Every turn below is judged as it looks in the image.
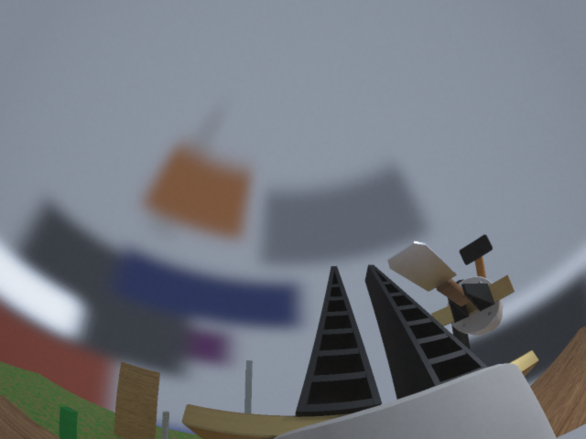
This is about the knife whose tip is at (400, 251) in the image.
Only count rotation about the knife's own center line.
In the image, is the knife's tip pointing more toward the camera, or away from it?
toward
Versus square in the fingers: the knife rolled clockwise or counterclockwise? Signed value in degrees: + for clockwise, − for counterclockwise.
-4
